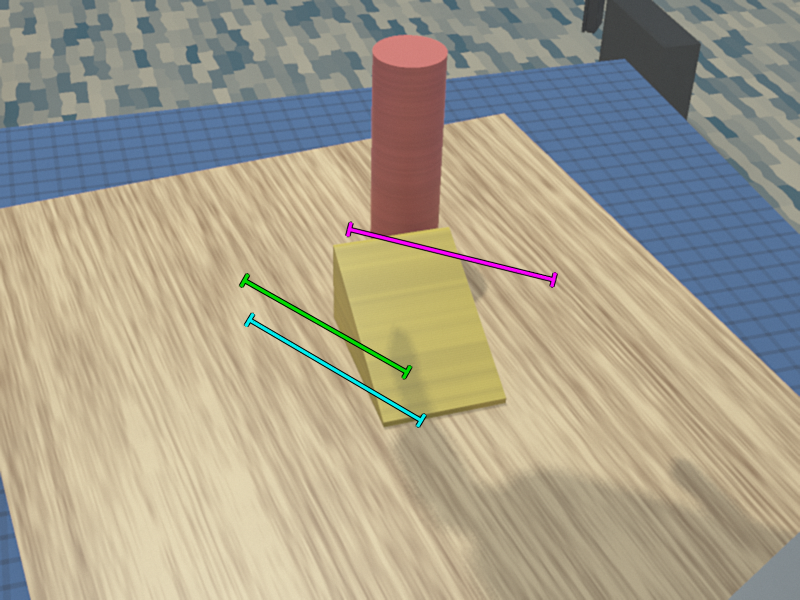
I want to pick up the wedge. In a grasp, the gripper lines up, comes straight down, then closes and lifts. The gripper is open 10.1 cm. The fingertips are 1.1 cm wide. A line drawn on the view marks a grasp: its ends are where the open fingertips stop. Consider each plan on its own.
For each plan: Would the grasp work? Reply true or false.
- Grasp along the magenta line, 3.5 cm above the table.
false
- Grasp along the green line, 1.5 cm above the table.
false
